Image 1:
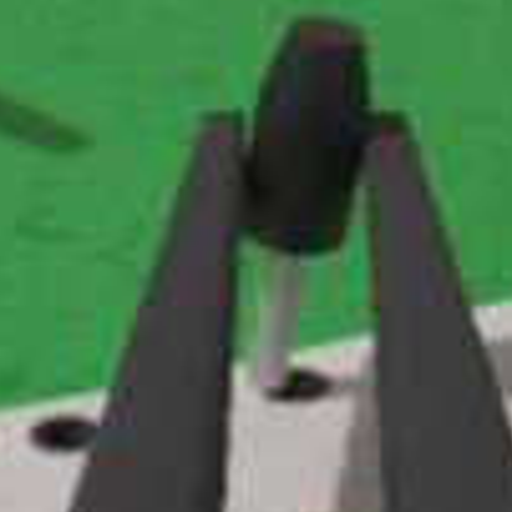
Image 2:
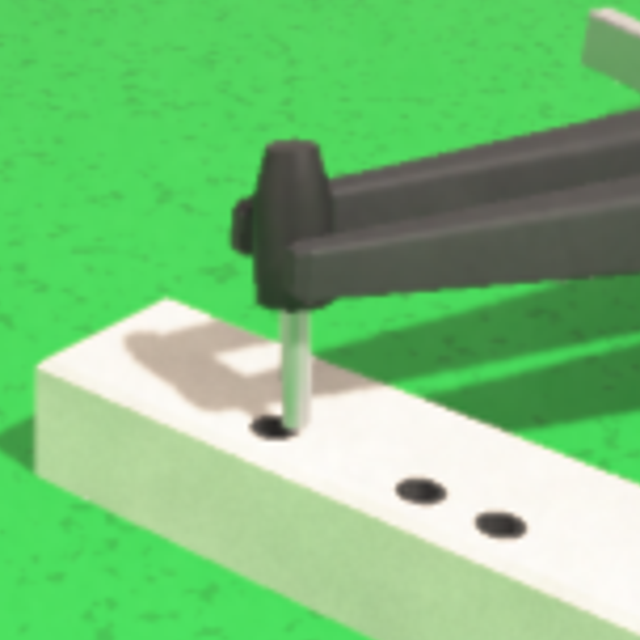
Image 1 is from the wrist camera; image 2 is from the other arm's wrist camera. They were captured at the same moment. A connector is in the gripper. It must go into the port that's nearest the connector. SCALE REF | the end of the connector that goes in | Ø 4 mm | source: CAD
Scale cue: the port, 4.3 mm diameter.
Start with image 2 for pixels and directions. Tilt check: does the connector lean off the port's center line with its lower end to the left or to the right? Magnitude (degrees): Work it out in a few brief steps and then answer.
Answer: Lower end at [296, 427]
30 mm back along its center line: [292, 211]
If it were straight, that would be at [312, 221]
The difference has a component of 20.2 px to the left
At about 7.78 px/mm, that's 20.2 / 7.78 = 2.6 mm
Its upper end leans asin(2.6 / 30) = 5° that way, so its lower end points to the right
Answer: right, 5°

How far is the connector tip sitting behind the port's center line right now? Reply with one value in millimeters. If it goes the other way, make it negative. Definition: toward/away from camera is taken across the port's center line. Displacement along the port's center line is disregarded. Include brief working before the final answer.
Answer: Image 2: lower end at [296, 427], port at [273, 428]
Image 1: lower end at [264, 383], port at [296, 385]
Let g be the gap along the axis, d the offset away from image 2's camera, and s the offset to the right in image 2
s ≈ 3.1 mm
In image 2 it looks 0.4 mm out along the axis: 0.87 g + 0.5 d = 0.4
In image 1 it looks -3.1 mm across the axis (right is positive): 0.84 d - 0.55 s = -3.1
Solving: g = 1.4 mm, d = -1.7 mm
Answer: -1.7

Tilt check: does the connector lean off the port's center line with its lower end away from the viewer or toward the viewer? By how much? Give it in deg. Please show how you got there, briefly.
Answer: Lower end at [296, 427]
30 mm back along its center line: [292, 211]
If it were straight, that would be at [312, 221]
The difference has a component of 12.0 px away from the viewer
At about 3.08 px/mm, that's 12.0 / 3.08 = 3.9 mm
Its upper end leans asin(3.9 / 30) = 7° that way, so its lower end points toward the viewer
Answer: toward, 7°

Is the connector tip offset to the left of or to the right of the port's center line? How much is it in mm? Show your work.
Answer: Lower end at [296, 427], port at [273, 428]
Gap along the axis ≈ 1.4 mm
Pushed straight in, it lands at [296, 436]
Its miss has a component of 22.9 px to the right
Scale that way ≈ 7.35 px/mm
Offset = 22.9 / 7.35 = 3.1 mm
Answer: right, 3.1 mm

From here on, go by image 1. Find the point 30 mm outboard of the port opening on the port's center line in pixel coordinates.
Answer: [295, 118]

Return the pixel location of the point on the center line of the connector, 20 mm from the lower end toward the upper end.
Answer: [295, 210]

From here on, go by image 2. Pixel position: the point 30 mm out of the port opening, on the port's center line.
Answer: [287, 225]

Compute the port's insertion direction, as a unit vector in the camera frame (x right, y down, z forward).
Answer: [-0.05, 0.88, 0.46]

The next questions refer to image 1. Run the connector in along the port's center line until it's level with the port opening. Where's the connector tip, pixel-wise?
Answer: [264, 394]
